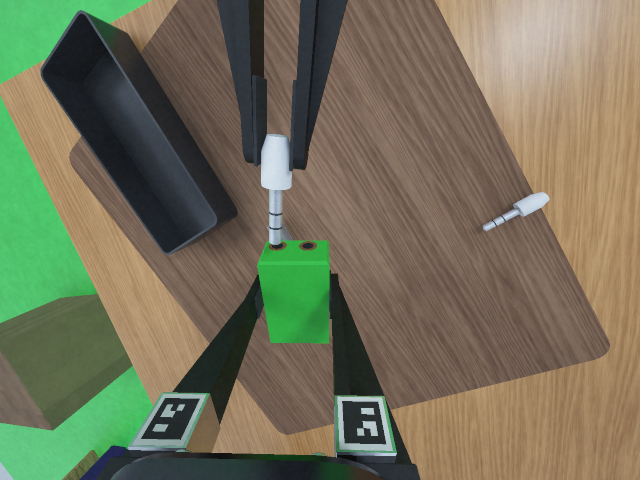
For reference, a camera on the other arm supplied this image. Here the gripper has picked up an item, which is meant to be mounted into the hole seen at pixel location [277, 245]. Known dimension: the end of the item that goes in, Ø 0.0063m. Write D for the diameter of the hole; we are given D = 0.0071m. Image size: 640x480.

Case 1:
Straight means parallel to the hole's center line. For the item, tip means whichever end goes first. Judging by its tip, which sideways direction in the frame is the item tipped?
Left
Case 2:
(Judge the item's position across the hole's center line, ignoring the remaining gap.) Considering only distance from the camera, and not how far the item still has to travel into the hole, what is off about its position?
It is too close to the camera
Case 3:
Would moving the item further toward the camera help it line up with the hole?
No
